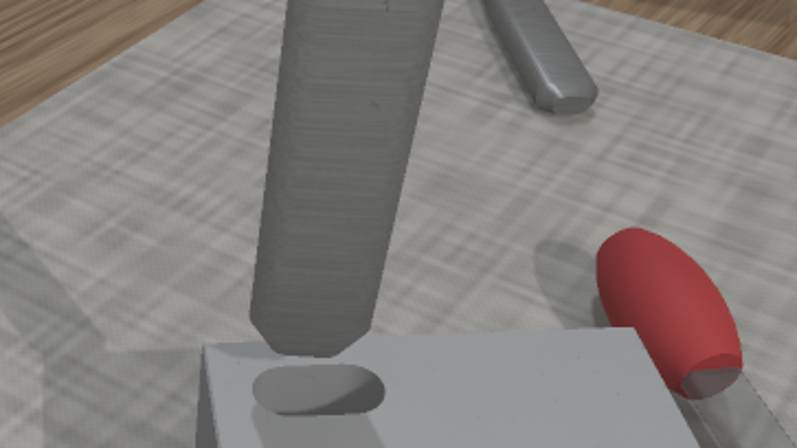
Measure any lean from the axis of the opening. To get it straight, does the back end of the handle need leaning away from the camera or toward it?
Toward the camera
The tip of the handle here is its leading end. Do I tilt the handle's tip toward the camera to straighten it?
No.
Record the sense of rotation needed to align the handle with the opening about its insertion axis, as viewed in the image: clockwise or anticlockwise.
anticlockwise
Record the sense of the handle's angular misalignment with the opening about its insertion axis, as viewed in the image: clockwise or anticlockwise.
clockwise
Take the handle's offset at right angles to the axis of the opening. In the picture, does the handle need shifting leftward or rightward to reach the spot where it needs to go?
It needs shifting rightward.
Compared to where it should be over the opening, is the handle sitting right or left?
left
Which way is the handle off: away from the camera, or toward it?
toward
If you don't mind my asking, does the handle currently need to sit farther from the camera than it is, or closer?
farther
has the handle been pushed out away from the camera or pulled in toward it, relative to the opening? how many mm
pulled in toward the camera, 0.6 mm
